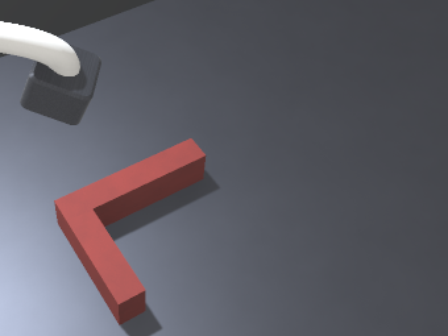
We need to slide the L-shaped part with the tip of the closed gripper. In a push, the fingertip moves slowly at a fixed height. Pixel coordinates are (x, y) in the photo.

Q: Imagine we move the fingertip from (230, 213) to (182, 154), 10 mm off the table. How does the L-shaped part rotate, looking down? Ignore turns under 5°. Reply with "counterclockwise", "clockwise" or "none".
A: counterclockwise
